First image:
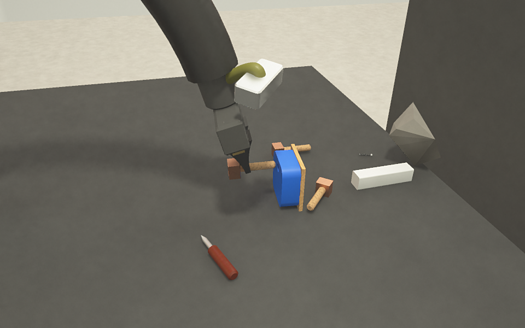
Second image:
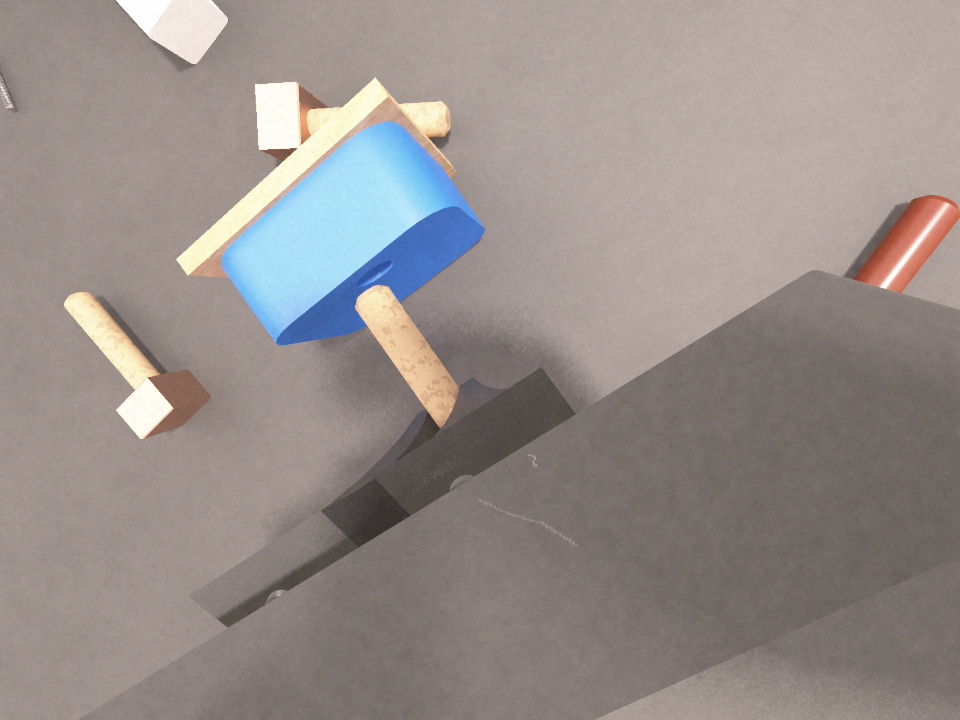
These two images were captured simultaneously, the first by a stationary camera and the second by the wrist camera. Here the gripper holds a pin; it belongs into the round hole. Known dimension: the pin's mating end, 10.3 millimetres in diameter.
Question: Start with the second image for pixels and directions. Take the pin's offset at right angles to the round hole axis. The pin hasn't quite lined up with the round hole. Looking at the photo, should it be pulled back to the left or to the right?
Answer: It should be pulled back to the right.
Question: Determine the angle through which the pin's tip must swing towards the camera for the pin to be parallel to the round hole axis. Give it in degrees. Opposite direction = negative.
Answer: -3
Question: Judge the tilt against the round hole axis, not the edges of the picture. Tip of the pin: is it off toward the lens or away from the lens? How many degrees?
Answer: Toward the lens, 3°
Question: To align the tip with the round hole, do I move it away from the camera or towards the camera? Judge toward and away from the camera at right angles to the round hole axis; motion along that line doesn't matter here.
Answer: away
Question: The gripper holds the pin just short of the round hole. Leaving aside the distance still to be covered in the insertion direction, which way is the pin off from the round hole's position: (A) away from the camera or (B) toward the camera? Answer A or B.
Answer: B
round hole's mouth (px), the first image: (278, 167)
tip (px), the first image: (275, 164)
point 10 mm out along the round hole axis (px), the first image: (270, 168)
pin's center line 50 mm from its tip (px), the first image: (238, 168)
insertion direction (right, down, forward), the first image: [0.99, -0.07, 0.15]
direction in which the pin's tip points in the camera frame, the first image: [0.99, -0.10, 0.10]
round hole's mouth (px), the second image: (375, 273)
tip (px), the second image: (368, 292)
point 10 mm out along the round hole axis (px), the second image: (397, 304)
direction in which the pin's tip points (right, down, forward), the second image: [-0.56, -0.82, -0.08]
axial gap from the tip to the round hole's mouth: 0.35 cm
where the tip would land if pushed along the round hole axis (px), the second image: (360, 281)
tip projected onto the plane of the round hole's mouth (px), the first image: (277, 164)
